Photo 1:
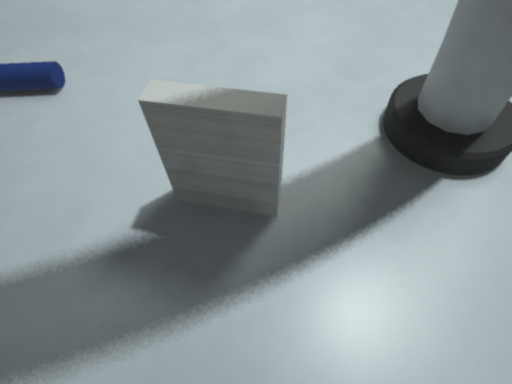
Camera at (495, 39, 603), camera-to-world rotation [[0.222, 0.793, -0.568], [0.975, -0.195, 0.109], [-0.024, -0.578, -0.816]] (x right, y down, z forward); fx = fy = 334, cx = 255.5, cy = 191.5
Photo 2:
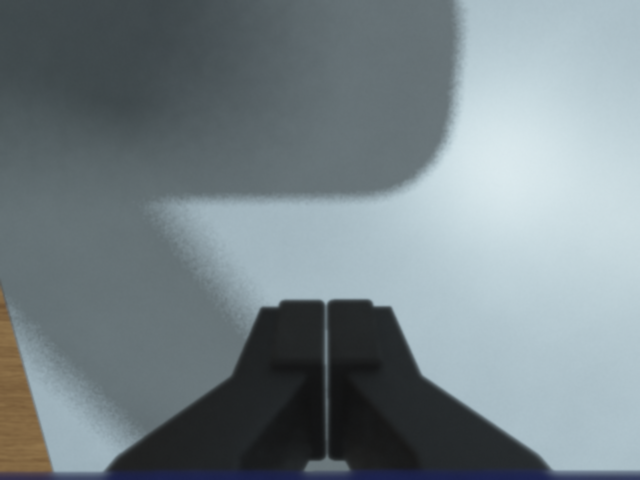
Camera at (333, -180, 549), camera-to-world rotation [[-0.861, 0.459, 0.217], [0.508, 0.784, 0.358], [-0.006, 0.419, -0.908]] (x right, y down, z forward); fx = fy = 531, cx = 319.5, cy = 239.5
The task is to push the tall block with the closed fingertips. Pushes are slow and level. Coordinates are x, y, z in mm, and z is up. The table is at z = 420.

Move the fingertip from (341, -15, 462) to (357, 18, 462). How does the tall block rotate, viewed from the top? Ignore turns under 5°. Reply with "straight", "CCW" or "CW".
straight
